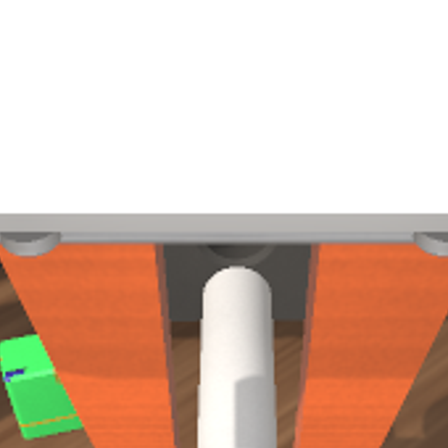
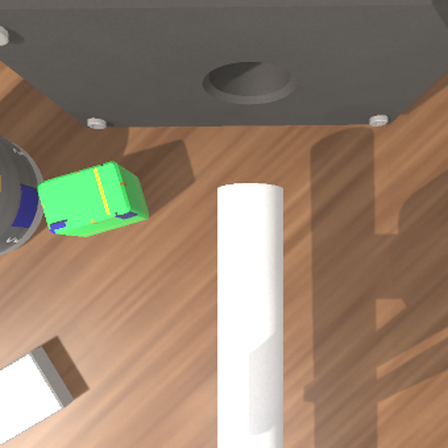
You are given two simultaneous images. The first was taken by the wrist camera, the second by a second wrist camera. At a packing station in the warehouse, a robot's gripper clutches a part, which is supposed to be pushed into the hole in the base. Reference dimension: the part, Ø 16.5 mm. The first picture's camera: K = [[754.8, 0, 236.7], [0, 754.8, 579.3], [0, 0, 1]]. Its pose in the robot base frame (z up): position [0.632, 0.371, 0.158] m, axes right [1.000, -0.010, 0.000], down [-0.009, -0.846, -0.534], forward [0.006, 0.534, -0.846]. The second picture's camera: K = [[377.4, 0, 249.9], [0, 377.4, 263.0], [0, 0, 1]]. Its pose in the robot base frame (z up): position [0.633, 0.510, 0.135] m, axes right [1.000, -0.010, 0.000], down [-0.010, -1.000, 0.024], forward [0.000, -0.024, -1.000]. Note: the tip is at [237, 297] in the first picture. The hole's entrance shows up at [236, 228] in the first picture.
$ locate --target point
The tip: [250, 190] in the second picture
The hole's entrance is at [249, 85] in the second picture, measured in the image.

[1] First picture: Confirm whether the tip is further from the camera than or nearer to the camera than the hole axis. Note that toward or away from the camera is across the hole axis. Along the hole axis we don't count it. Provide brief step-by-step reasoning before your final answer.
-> The first picture: tip at [237, 297], hole at [236, 228]
The second picture: tip at [250, 190], hole at [249, 85]
Let g be the gap along the axis, d the offset away from the first picture's camera, and s the offset to the right in the first picture
s ≈ -0.1 mm
In the first picture it looks 15.2 mm out along the axis: 0.54 g + 0.84 d = 15.2
In the second picture it looks 23.7 mm out along the axis: 0.91 g + 0.4 d = 23.7
Solving: g = 25.2 mm, d = 1.9 mm
=> further
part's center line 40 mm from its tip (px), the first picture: [237, 415]
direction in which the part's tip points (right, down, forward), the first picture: [0.00, -0.83, 0.55]
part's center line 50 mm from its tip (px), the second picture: [250, 389]
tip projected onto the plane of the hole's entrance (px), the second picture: [249, 89]
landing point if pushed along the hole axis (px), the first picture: [236, 235]
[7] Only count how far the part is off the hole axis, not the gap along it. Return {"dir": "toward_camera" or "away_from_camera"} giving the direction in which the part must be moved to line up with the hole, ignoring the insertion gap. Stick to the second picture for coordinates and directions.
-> {"dir": "toward_camera"}
